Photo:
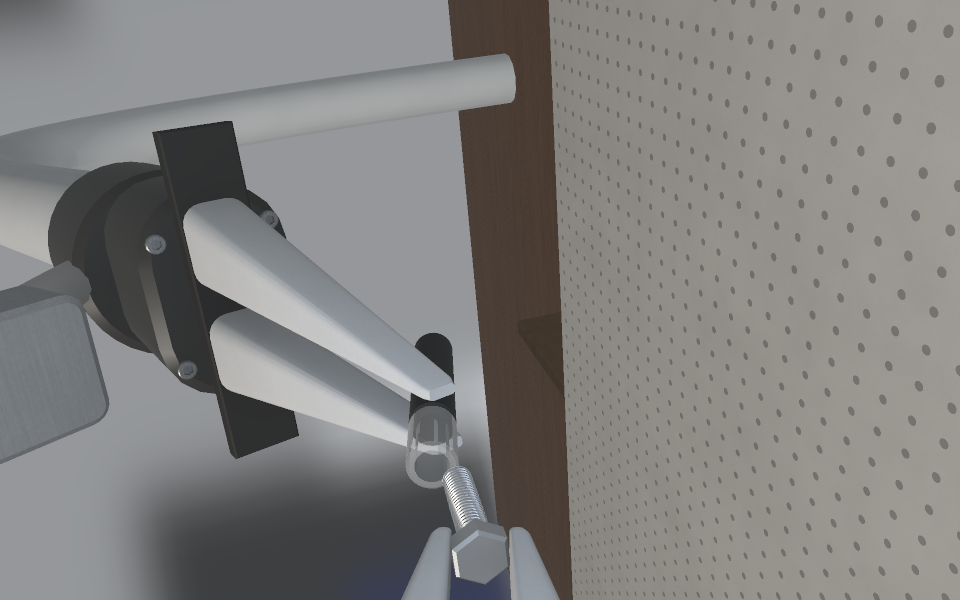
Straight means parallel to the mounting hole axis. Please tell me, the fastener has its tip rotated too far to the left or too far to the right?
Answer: Too far to the left.

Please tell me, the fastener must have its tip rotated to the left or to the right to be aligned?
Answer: To the right.

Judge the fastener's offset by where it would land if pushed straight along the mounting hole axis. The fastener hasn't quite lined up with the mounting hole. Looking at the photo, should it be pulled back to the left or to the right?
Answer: It should be pulled back to the left.

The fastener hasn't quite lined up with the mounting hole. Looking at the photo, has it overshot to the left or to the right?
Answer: It has overshot to the right.

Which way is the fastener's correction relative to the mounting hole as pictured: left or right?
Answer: Left
